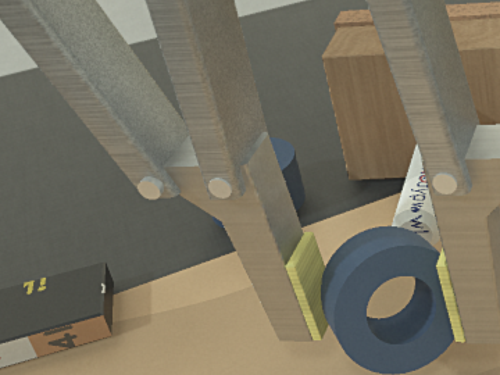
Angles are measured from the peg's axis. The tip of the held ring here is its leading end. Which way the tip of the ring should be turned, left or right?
It should be turned to the right.
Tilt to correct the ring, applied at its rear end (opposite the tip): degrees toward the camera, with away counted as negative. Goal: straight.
-26°
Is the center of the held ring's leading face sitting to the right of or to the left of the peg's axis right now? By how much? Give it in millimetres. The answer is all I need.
4.1 mm left
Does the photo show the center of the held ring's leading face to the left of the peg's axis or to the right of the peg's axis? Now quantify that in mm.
4.1 mm left
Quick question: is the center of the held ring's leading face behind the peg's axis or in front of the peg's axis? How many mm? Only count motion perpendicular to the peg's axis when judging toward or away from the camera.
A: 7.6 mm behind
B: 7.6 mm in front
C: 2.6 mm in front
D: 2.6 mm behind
D
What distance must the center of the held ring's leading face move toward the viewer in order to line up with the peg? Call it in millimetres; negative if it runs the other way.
2.6
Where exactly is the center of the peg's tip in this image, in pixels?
(415, 234)
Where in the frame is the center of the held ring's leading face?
(382, 286)
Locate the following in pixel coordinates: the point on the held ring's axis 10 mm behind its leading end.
(394, 300)
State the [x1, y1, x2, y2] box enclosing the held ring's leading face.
[319, 225, 442, 346]
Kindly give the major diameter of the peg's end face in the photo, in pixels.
34
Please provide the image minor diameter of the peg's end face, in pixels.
27
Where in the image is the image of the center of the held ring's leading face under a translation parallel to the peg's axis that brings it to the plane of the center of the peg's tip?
(396, 238)
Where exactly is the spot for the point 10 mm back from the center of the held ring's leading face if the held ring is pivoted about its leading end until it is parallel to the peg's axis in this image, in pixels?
(374, 315)
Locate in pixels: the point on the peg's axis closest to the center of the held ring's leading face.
(402, 282)
